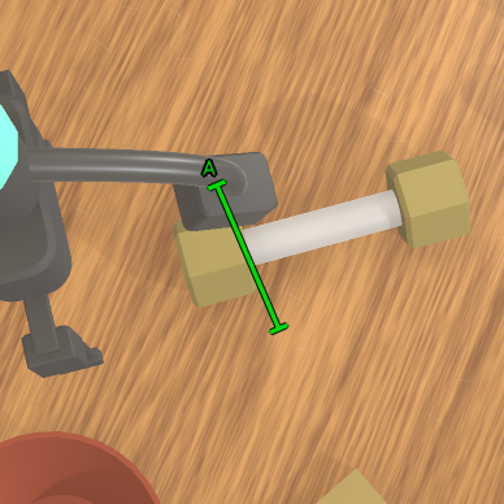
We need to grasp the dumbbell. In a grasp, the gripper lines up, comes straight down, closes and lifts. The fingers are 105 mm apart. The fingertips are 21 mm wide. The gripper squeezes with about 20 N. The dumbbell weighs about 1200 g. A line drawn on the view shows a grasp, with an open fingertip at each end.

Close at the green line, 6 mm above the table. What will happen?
It swings in the fingers, since they grip too far from its center of mass.
